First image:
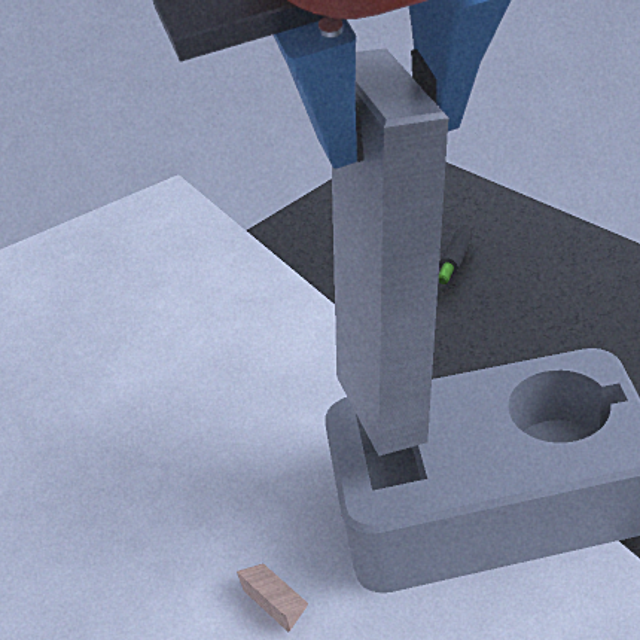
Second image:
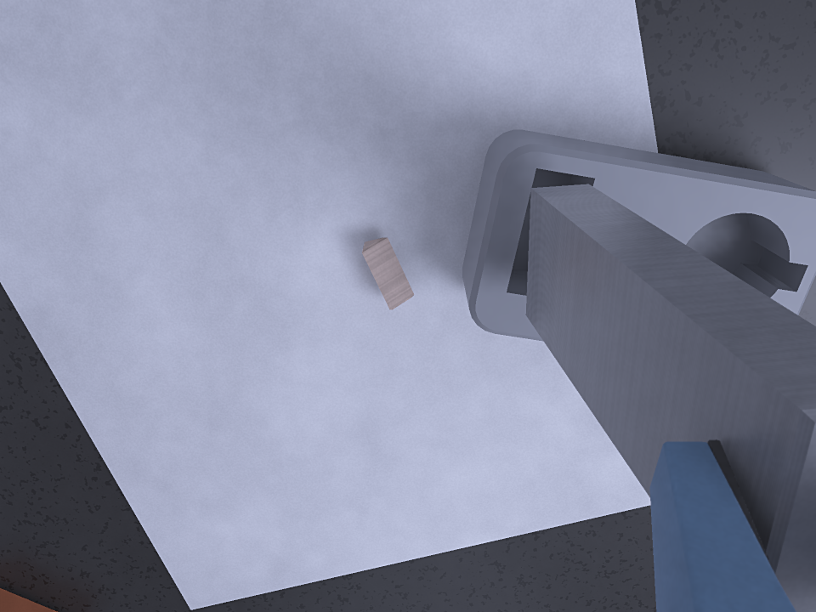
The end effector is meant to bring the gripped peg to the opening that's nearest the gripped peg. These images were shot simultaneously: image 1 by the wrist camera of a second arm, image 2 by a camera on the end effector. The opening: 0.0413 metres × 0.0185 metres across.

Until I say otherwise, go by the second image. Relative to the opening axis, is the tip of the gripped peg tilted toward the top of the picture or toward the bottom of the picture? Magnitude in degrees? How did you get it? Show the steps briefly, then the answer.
Tip at (554,250)
50 mm back along its center line: (626,323)
If it were straight, that would be at (599,318)
The difference has a component of 5.1 px toward the bottom of the picture
At about 4.08 px/mm, that's 5.1 / 4.08 = 1.2 mm
Its back end leans asin(1.2 / 50) = 1° that way, so its tip points toward the top of the picture
=> up, 1°

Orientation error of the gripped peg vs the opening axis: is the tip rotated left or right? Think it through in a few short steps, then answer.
Tip at (554,250)
50 mm back along its center line: (626,323)
If it were straight, that would be at (599,318)
The difference has a component of 27.8 px right
At about 4.43 px/mm, that's 27.8 / 4.43 = 6.3 mm
Its back end leans asin(6.3 / 50) = 7° that way, so its tip points left
=> left

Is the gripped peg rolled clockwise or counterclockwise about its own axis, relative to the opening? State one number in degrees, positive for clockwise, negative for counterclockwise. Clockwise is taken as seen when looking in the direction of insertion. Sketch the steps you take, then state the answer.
Across its tip, its midline runs from (531,252) to (578,249)
Matched to the opening, that would run from (531,248) to (577,253)
So it's rolled about 12° counterclockwise
=> -12

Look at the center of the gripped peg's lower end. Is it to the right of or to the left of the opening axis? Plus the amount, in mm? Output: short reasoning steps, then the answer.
Tip at (554,250), opening at (549,237)
Gap along the axis ≈ 14.5 mm
Pushed straight in, it lands at (545,236)
Its miss has a component of 3.8 px left
Scale that way ≈ 3.15 px/mm
Offset = 3.8 / 3.15 = 1.2 mm
=> left, 1.2 mm

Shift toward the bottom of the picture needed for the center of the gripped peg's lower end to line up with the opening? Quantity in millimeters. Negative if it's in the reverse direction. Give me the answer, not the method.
0.2
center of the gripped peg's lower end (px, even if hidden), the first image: (380,411)
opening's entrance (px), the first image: (389,440)
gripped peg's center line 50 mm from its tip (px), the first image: (382,290)
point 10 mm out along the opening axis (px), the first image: (385,420)
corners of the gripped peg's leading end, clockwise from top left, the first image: (341,381), (380,371), (422,443), (380,455)
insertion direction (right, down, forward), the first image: [0.05, 0.71, 0.70]
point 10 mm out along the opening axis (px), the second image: (555,246)
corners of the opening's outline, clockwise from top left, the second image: (536,168), (595,178), (561,301), (506,292)
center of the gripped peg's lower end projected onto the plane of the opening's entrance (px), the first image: (385,441)

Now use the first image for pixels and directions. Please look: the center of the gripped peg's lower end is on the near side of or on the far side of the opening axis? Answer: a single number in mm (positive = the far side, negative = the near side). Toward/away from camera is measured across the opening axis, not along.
-0.1

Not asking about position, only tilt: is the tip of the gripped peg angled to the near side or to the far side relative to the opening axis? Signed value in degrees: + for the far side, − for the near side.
0
